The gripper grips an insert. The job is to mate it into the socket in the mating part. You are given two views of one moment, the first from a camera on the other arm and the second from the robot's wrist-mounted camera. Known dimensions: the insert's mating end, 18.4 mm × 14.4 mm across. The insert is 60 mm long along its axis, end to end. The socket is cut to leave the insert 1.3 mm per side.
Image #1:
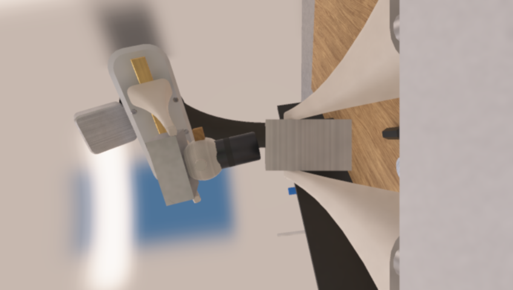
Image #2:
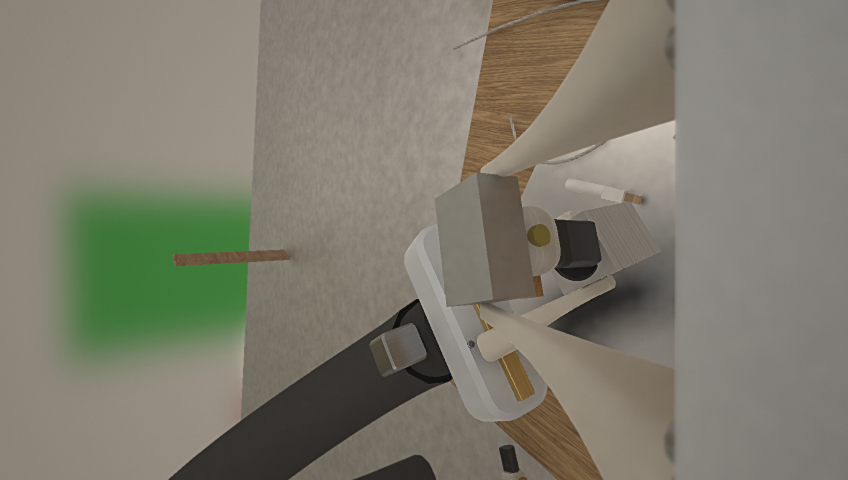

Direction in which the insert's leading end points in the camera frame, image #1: [0.97, -0.23, 0.08]
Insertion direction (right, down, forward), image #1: [1.00, 0.00, -0.03]
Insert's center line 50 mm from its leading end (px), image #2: (486, 243)
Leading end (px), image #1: (257, 145)
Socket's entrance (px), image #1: (265, 145)
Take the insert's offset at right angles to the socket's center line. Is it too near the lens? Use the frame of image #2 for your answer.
Yes
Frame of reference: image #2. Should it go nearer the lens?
No
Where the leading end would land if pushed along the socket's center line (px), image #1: (265, 145)
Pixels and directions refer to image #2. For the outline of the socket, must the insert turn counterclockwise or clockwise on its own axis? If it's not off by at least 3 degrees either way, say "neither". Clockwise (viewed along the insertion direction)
Counterclockwise
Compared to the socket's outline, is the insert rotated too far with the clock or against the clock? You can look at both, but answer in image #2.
with
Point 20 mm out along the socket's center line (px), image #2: (546, 263)
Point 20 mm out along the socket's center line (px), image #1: (231, 145)
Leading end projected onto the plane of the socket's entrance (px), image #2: (594, 242)
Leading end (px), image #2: (587, 243)
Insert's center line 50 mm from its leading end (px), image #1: (179, 164)
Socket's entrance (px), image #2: (572, 254)
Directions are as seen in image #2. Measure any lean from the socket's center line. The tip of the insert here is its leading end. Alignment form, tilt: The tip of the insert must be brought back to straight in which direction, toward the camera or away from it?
The tip must be brought back 8° away from the camera.
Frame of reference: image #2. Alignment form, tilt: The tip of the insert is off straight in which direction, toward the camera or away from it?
The tip is off straight by 8° toward the camera.
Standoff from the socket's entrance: 5.0 mm
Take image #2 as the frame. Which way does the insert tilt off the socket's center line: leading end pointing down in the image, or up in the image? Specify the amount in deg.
Down, 12 degrees
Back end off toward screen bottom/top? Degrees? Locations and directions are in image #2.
Toward screen top, 12°
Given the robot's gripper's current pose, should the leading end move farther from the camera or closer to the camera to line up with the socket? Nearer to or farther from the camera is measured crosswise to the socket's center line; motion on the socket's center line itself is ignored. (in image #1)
Closer
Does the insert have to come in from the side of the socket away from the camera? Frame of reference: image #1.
Yes
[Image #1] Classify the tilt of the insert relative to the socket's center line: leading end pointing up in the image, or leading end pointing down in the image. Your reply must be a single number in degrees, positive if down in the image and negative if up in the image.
-13
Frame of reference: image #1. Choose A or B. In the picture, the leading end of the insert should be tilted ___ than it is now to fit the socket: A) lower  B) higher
A
